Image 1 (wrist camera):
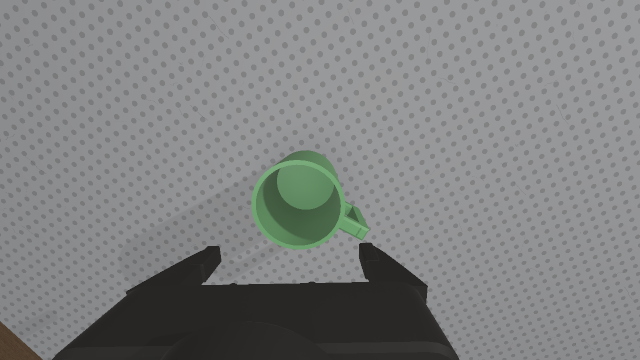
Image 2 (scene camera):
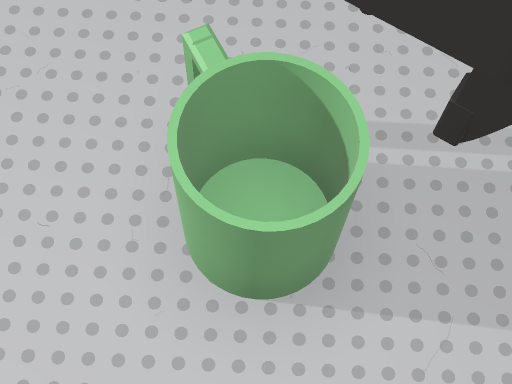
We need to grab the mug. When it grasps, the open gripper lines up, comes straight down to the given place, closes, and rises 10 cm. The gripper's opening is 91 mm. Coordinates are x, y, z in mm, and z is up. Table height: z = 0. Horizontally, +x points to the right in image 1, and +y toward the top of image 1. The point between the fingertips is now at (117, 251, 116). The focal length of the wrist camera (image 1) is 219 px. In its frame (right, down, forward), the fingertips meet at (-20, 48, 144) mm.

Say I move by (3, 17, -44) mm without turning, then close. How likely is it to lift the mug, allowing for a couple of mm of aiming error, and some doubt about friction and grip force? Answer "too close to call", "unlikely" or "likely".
likely

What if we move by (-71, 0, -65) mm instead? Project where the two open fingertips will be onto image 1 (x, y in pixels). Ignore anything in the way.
(177, 216) and (272, 214)

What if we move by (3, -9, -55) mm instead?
(251, 229) and (351, 227)

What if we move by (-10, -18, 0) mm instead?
(208, 277) and (343, 274)

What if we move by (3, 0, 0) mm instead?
(225, 253) and (363, 250)

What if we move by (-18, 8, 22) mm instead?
(169, 261) and (334, 258)

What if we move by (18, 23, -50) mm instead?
(265, 198) and (371, 195)

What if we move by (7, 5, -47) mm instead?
(252, 219) and (357, 216)

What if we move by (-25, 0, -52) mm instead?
(218, 221) and (320, 219)
